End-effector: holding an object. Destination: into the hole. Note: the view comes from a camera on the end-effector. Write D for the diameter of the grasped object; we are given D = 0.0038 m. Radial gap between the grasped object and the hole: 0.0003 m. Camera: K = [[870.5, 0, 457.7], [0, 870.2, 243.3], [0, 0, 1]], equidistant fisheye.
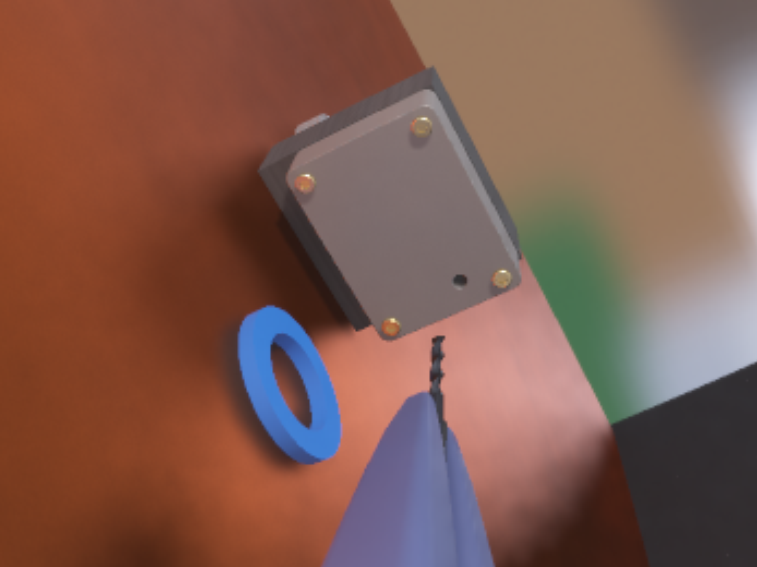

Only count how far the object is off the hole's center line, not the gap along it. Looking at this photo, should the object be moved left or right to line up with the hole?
It should be moved right.
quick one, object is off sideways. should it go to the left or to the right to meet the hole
to the right
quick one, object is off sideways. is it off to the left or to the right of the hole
to the left
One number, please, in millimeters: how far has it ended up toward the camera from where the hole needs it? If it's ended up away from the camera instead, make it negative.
+2 mm
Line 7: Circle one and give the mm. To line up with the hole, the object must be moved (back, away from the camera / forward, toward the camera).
Back, away from the camera, 2 mm
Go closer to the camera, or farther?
Farther.
